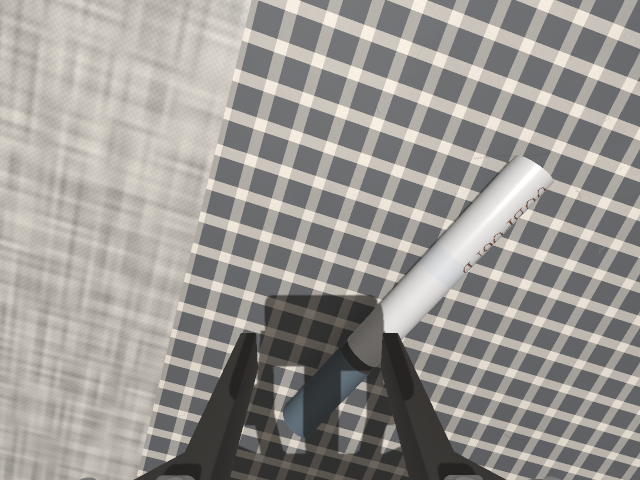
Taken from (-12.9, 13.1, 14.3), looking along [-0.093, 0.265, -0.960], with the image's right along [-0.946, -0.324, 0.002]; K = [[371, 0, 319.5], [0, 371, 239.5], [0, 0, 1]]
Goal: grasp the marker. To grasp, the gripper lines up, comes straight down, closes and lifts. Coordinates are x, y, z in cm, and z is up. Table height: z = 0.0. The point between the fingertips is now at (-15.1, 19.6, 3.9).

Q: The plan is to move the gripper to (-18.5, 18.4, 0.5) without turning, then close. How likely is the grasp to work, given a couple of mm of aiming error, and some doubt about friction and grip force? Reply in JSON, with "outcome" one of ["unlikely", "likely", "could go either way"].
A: {"outcome": "likely"}

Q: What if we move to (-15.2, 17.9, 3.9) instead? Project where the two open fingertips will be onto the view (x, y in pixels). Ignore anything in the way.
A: (276, 308) and (405, 307)

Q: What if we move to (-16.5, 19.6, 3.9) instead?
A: (299, 364) and (422, 364)

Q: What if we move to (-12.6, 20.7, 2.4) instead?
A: (189, 333) and (300, 333)

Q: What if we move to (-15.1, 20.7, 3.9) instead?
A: (247, 379) and (369, 379)

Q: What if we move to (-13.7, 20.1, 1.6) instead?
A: (228, 318) and (333, 318)

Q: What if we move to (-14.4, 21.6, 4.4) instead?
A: (217, 407) and (341, 407)
